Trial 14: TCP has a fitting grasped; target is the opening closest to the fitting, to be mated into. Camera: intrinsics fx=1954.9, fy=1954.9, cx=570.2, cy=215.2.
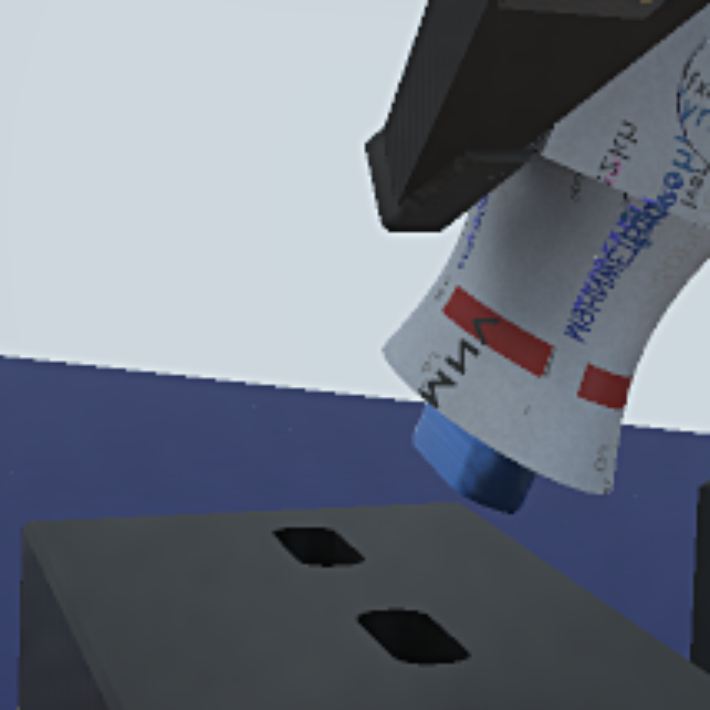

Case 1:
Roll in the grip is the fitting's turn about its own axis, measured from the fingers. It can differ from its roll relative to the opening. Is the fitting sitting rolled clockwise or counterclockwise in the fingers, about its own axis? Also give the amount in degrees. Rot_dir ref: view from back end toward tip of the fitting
Clockwise, 13 degrees

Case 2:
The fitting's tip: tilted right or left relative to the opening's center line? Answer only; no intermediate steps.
Left

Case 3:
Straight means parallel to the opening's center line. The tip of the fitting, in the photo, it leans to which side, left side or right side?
left

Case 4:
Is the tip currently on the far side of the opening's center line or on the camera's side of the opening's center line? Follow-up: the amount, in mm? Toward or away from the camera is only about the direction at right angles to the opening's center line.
0 mm

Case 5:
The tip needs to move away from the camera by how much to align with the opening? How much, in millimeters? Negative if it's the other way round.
0

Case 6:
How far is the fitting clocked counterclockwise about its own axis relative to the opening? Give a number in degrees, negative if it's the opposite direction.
2

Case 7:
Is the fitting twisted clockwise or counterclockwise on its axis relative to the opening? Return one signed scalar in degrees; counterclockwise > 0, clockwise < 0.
2

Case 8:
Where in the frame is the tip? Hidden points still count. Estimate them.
(462, 476)

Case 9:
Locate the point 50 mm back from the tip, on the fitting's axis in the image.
(624, 124)

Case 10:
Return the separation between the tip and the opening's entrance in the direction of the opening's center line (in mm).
21 mm

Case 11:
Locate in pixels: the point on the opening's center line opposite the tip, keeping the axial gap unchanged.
(417, 475)

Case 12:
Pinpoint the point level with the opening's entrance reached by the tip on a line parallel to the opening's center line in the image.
(456, 636)

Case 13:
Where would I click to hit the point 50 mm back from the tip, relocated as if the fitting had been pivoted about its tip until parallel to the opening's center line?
(477, 89)
